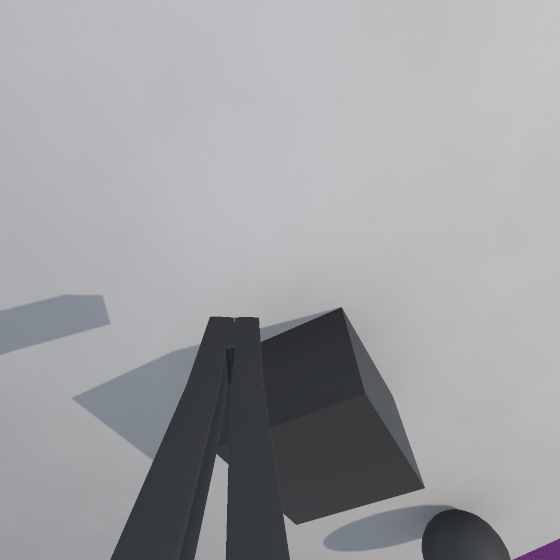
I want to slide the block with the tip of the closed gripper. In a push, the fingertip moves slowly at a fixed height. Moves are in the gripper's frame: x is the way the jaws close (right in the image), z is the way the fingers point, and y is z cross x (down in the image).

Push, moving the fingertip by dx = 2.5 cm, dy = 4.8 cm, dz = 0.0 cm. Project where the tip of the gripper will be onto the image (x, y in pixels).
(301, 426)

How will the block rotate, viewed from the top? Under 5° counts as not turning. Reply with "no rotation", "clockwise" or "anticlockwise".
no rotation

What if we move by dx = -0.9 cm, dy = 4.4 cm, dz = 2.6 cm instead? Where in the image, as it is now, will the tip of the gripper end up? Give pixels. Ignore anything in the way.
(223, 370)

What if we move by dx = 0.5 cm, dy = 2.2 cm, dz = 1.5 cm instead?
(251, 353)
